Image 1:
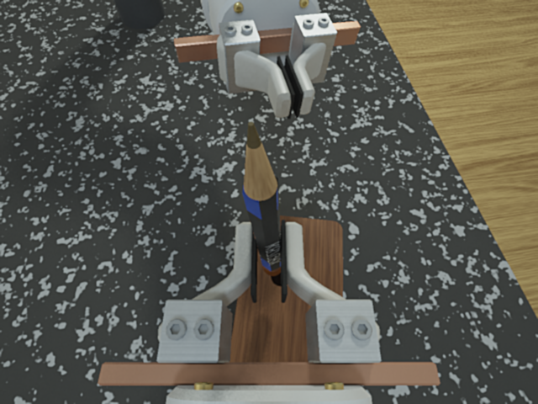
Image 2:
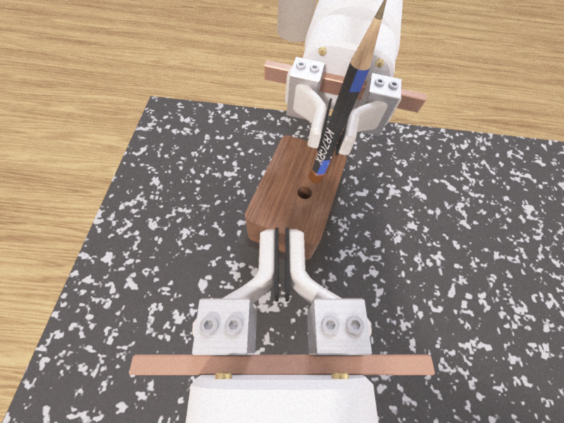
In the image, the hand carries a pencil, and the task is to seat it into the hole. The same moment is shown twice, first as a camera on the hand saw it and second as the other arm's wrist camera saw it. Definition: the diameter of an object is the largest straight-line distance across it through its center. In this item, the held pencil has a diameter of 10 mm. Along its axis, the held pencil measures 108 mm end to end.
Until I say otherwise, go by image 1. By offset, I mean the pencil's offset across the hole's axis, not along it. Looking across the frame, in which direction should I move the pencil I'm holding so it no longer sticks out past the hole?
To the right.
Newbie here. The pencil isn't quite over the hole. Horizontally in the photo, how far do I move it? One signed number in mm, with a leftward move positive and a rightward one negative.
-4.8 mm
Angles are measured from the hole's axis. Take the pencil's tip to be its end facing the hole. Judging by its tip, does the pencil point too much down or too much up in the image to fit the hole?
up
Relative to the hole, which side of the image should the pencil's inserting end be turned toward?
Left
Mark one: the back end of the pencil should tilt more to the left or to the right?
right
